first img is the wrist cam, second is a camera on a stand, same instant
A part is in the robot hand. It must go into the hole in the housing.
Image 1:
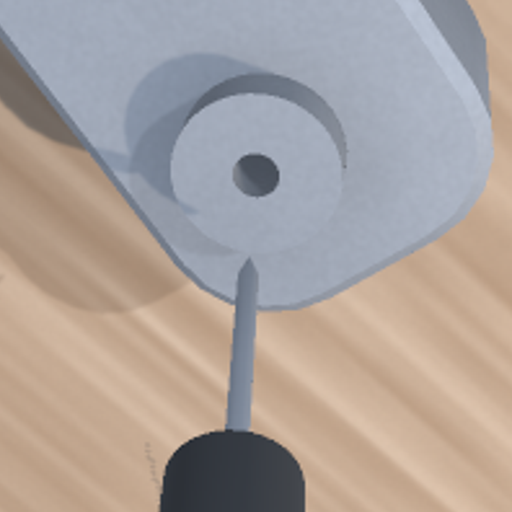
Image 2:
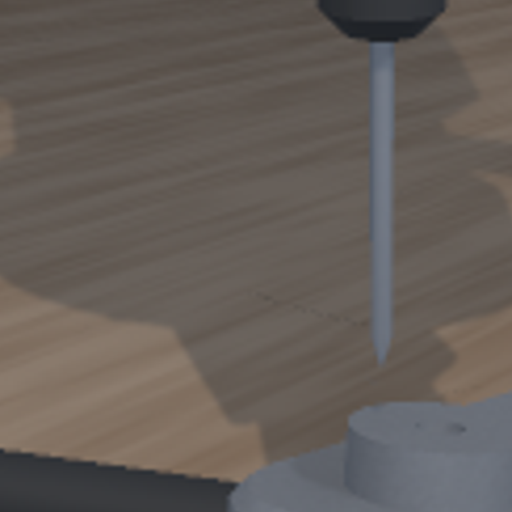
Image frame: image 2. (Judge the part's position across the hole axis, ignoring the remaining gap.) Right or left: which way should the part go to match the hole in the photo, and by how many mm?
Right, 5 mm
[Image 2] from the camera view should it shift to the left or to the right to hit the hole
to the right
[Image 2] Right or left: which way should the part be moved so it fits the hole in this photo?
right
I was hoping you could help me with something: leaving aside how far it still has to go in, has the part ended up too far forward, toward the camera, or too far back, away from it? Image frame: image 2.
forward
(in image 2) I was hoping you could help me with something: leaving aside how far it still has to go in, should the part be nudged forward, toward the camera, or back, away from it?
back
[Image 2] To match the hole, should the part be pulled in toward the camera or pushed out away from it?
Pushed out
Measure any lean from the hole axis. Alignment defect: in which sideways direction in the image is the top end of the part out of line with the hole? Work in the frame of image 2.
Left
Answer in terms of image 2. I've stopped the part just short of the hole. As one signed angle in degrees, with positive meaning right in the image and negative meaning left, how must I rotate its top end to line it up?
3.9°
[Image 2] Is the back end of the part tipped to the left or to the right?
left
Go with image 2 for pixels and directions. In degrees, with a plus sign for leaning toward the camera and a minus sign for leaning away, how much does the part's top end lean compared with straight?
+6.9°
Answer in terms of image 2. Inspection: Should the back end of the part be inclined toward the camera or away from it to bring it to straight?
The back end should be inclined 6.9° away from the camera.
